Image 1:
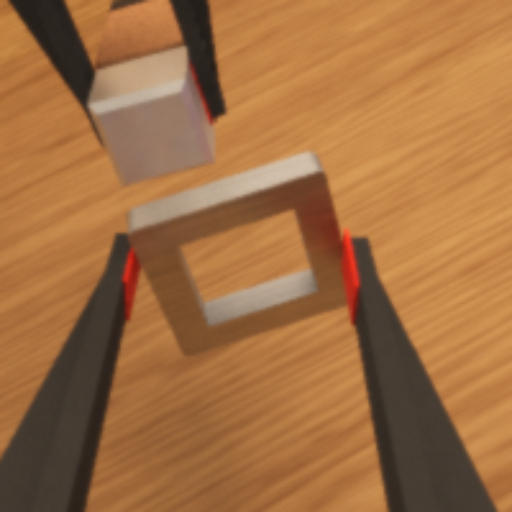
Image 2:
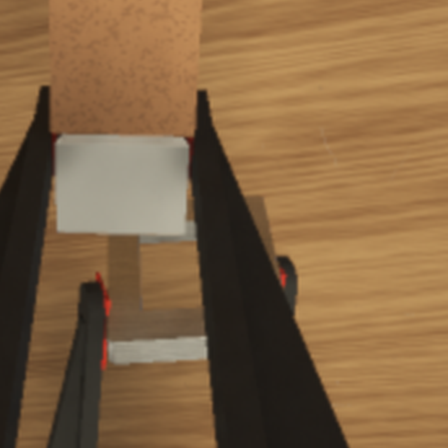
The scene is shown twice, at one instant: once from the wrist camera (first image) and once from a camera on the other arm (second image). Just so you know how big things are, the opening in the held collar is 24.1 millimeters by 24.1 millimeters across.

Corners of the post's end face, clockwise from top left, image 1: [97, 114], [180, 91], [205, 162], [126, 183]
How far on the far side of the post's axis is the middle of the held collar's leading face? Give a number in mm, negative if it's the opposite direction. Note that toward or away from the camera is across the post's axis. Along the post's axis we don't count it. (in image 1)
10
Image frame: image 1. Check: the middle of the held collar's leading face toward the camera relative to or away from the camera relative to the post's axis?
Away
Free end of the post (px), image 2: [121, 200]
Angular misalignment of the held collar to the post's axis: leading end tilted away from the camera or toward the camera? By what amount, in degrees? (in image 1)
6° toward
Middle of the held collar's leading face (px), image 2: [191, 262]
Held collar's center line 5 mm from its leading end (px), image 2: [192, 277]
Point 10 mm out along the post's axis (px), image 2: [120, 241]
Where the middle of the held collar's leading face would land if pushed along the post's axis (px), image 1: [238, 174]
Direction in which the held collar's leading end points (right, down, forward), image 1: [-0.18, -0.54, 0.82]
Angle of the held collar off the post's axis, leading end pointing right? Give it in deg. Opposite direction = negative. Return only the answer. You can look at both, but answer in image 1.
-8
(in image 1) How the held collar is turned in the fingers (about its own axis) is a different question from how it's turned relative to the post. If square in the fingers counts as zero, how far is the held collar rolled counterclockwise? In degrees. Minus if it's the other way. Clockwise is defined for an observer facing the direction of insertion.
15
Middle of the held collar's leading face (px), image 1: [243, 247]
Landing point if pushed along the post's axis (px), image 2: [197, 157]
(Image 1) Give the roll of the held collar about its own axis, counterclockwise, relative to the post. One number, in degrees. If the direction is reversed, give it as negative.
0
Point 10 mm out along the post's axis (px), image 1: [149, 161]
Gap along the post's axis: 28 mm
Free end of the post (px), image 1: [152, 139]
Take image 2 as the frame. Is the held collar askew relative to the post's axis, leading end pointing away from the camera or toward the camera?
Toward
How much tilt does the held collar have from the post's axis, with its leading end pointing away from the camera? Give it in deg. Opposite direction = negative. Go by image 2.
-8
